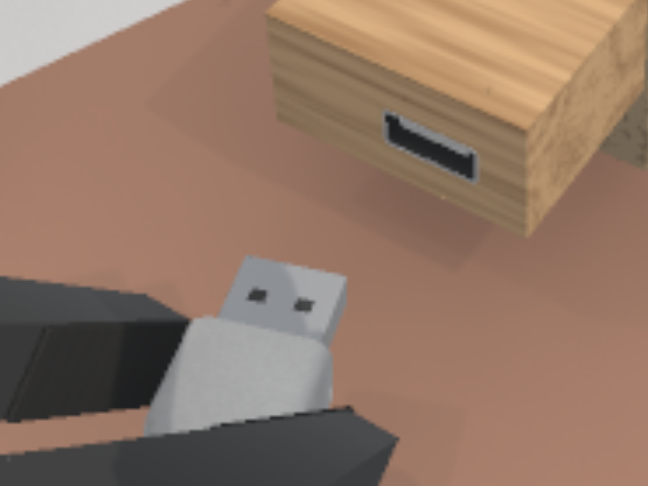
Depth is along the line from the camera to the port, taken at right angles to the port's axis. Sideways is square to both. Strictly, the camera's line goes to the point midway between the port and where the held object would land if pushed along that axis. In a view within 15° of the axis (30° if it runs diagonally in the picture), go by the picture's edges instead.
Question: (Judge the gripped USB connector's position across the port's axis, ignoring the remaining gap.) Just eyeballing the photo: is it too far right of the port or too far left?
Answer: It's too far left.
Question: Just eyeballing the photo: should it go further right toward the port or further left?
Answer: It should go further right.
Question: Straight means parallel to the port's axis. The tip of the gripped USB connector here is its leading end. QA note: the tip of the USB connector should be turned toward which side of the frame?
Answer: Right
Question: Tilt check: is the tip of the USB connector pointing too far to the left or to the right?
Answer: left
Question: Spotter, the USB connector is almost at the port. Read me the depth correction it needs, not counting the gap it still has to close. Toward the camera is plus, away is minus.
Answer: +4 mm
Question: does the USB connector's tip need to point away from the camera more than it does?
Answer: no
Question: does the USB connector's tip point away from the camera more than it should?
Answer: yes
